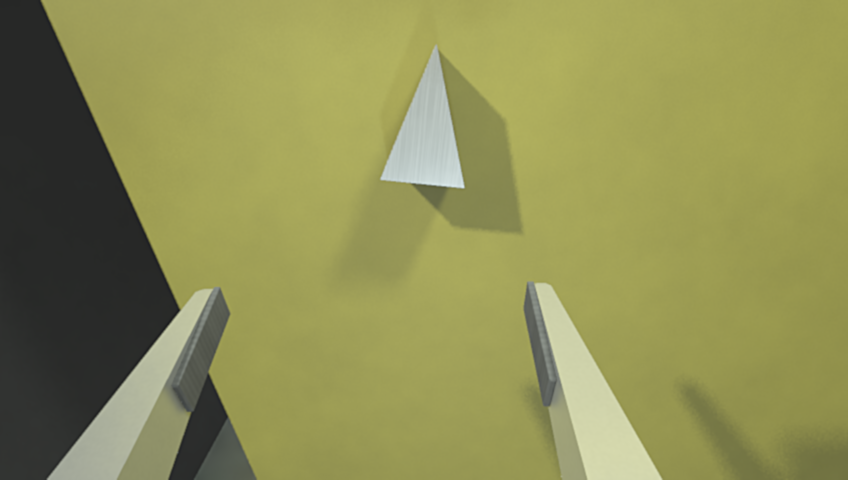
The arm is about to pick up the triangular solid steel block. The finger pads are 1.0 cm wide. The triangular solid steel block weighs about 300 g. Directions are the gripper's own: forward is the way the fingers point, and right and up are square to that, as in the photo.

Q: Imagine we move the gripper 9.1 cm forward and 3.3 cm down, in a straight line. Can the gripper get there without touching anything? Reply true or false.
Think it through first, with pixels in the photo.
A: Path of the gripper's tip: [374, 297] to [396, 194]
Height above the table: 13.3 cm to 3.7 cm
Nothing is in the way.
Answer: true

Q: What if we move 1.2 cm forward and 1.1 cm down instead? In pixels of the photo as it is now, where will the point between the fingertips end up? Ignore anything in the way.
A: [381, 294]

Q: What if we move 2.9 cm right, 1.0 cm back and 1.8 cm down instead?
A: [491, 375]
